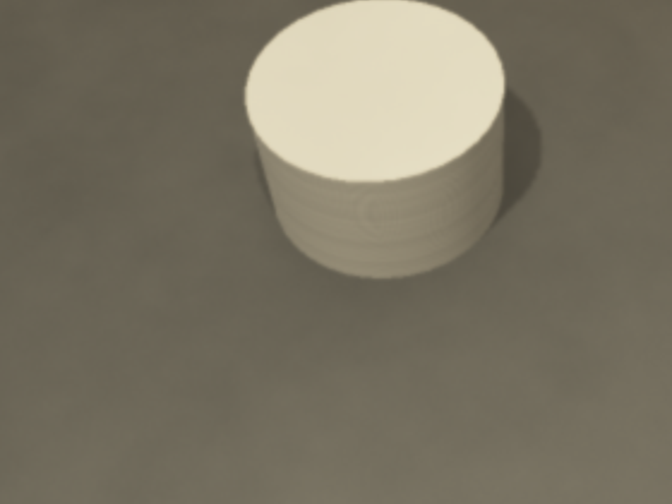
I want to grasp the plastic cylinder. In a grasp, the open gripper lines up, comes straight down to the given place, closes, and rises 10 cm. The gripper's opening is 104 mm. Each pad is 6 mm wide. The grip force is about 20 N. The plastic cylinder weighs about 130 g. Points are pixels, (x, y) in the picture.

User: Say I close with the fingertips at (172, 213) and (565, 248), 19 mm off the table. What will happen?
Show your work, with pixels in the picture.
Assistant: Way in: clear.
The fingers overlap it by 22 mm from their tips.
They meet a corner or a slope.
That's too steep for friction to hold.
Answer: It slips out as the fingers close.
